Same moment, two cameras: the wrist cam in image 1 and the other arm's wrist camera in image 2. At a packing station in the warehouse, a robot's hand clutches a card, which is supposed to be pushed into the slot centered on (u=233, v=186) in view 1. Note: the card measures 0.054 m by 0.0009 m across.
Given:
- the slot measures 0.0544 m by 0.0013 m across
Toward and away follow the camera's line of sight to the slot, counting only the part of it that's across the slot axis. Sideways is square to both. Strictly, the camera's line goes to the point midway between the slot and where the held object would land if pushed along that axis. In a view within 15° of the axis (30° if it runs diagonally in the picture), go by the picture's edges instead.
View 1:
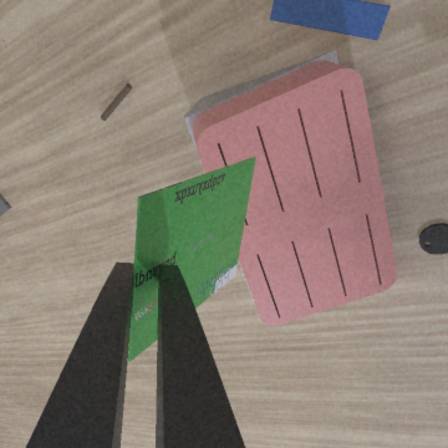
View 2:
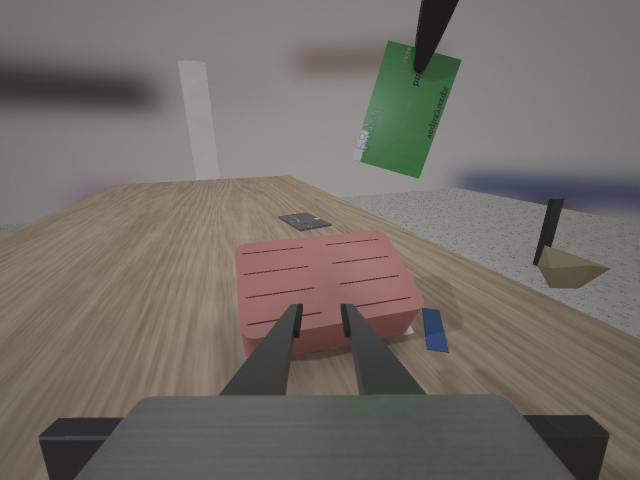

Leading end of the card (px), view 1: (244, 220)
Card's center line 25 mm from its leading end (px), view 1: (220, 234)
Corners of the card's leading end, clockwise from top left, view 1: (253, 160), (255, 160), (236, 273), (234, 272)
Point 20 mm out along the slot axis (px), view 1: (238, 198)
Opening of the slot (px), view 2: (353, 241)
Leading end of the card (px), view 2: (385, 169)
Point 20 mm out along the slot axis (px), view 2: (357, 226)
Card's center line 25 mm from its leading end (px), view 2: (396, 136)
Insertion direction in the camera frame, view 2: [-0.10, 0.71, 0.70]
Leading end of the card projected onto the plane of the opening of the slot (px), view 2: (364, 239)
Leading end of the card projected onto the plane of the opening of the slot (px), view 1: (223, 167)
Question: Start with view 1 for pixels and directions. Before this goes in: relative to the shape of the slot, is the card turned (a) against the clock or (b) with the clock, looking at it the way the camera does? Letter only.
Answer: b
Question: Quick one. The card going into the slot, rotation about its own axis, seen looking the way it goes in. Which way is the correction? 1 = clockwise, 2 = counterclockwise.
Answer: 2
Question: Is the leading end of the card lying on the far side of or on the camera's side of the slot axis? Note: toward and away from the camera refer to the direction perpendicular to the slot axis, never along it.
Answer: Camera's side
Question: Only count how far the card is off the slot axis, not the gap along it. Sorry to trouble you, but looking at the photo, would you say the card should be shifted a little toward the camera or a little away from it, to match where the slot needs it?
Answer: away
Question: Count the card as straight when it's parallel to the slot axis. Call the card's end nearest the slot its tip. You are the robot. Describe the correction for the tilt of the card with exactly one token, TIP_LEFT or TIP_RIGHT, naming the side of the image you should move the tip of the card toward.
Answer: TIP_LEFT
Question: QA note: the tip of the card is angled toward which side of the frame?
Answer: Right
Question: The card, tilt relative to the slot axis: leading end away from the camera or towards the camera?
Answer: Away
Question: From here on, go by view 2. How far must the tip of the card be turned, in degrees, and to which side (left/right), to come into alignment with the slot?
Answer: 2 degrees, right
